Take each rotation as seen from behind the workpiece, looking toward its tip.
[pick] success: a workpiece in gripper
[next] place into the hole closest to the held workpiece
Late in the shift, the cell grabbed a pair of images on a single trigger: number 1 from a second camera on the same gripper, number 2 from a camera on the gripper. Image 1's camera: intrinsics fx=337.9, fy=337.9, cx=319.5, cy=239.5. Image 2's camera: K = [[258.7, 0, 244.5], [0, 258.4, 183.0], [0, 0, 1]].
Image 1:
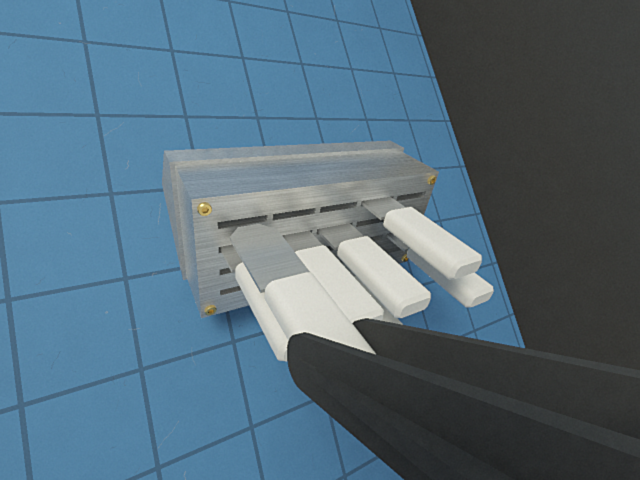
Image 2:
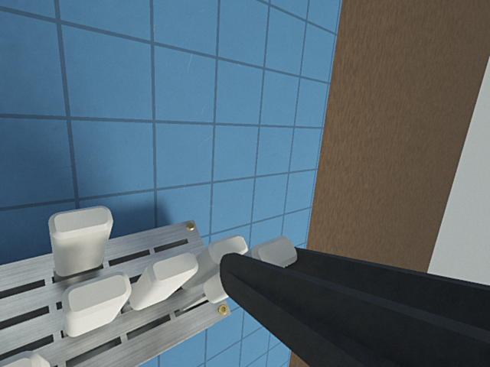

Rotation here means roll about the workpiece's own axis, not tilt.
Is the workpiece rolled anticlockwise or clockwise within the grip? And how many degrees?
anticlockwise, 9°
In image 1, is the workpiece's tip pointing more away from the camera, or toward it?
away
